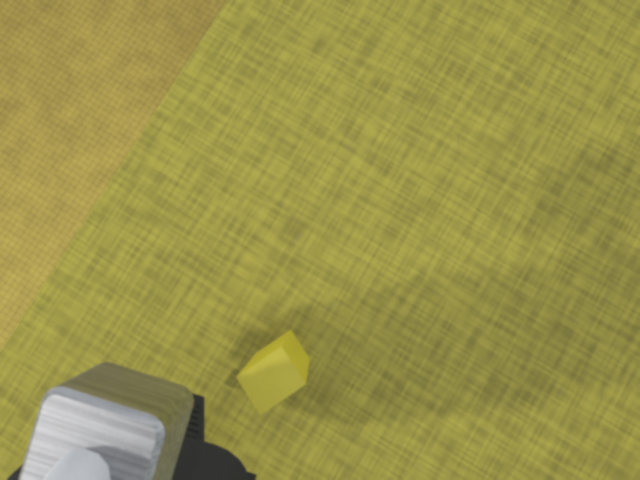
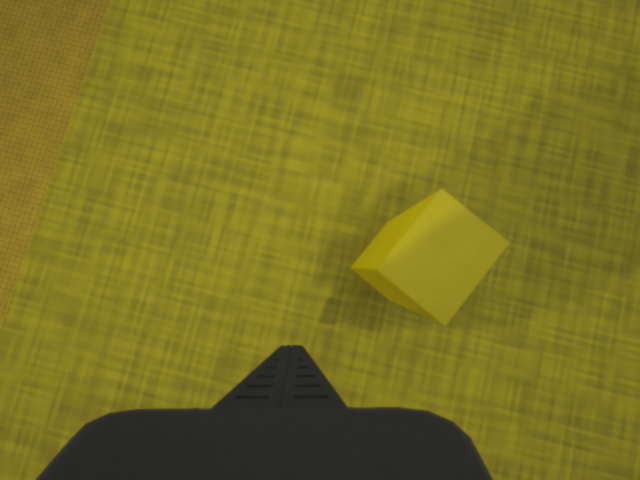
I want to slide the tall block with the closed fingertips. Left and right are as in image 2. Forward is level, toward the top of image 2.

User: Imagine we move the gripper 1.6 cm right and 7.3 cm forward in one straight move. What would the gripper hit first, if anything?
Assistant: The tall block

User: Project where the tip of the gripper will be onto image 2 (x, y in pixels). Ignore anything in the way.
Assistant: (331, 169)
